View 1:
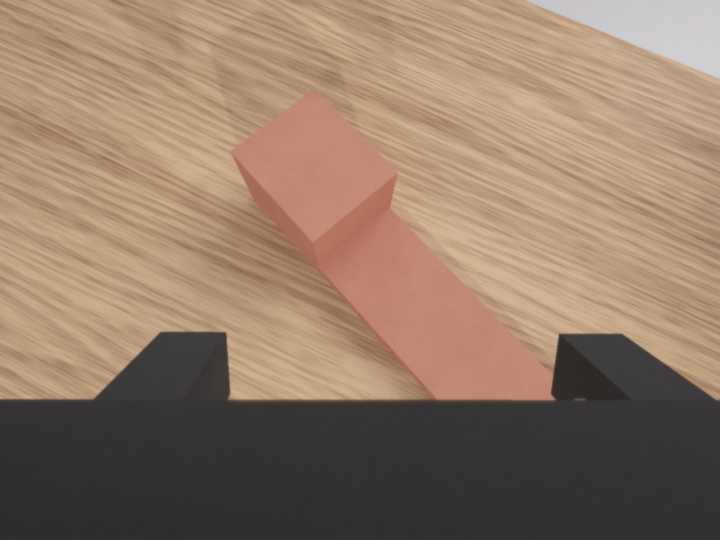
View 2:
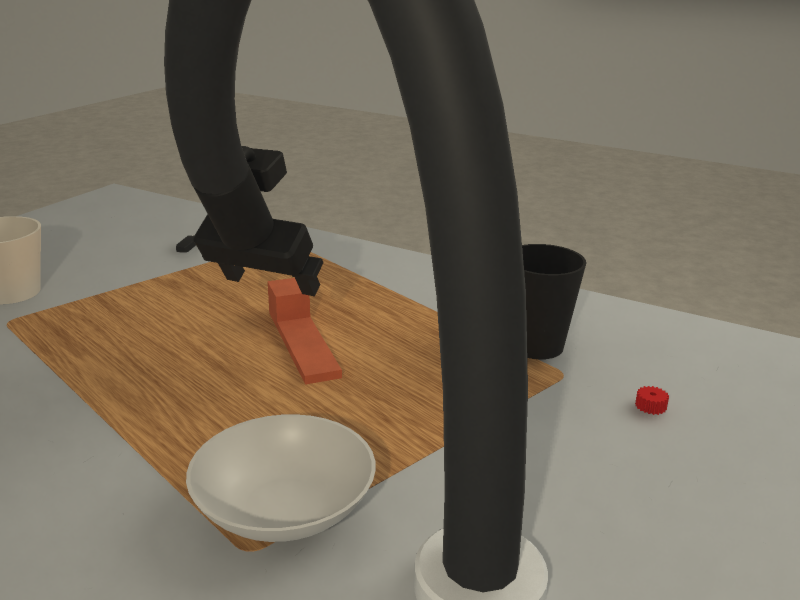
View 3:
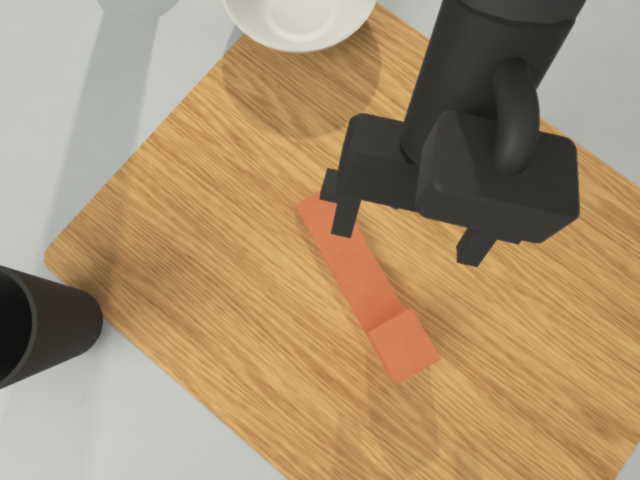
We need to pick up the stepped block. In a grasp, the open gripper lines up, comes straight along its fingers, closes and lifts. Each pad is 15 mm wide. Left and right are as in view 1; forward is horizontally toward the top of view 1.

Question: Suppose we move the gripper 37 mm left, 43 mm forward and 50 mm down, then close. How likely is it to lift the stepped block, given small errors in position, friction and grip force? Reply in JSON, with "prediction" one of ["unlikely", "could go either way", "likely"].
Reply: {"prediction": "unlikely"}

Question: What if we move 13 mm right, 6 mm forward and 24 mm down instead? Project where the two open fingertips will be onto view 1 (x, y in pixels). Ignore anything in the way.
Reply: [299, 344] and [558, 345]

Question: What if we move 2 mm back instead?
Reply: [229, 368] and [552, 369]
